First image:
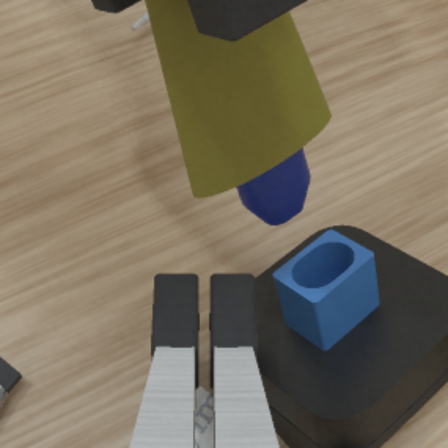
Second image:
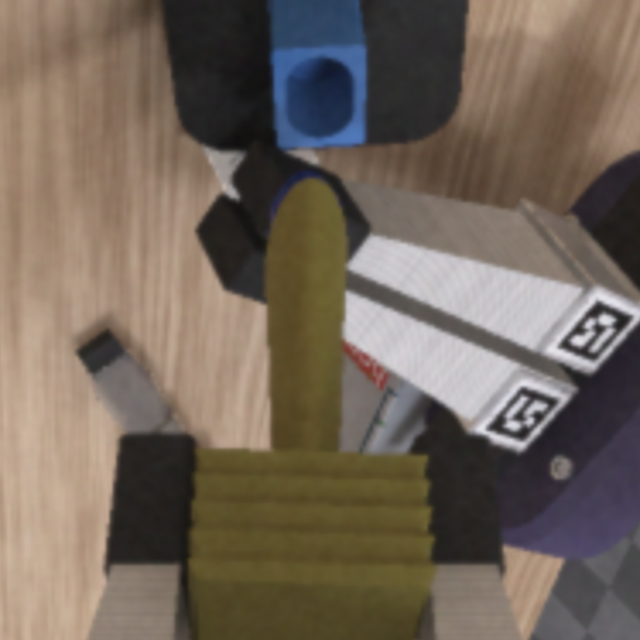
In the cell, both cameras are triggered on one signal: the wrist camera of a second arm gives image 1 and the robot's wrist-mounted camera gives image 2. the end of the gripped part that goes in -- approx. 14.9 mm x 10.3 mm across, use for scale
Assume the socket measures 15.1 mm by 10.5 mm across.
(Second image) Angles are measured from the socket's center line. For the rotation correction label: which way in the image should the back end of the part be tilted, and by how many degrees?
Right, 3.2°
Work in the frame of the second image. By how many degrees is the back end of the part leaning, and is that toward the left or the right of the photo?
3.2°, toward the left.
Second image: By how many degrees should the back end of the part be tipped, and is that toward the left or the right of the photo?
3.2°, toward the right.
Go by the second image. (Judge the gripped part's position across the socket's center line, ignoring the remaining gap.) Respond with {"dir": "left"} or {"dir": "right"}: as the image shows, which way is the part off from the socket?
{"dir": "left"}
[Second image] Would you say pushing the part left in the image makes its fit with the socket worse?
Yes
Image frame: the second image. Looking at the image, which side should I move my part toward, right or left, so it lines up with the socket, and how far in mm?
Right, 3.5 mm
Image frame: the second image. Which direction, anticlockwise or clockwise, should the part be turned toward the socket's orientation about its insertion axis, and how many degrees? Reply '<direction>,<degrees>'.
anticlockwise,4.6
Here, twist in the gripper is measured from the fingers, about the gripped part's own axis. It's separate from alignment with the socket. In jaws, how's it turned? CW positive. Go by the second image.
+3.1°
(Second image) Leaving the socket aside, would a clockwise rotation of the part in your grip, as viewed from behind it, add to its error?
Yes
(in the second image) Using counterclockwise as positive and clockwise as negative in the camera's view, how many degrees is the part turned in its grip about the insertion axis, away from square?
-3.1°
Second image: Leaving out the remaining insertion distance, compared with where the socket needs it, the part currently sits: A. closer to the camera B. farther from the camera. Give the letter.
B
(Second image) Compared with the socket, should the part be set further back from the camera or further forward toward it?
Further forward
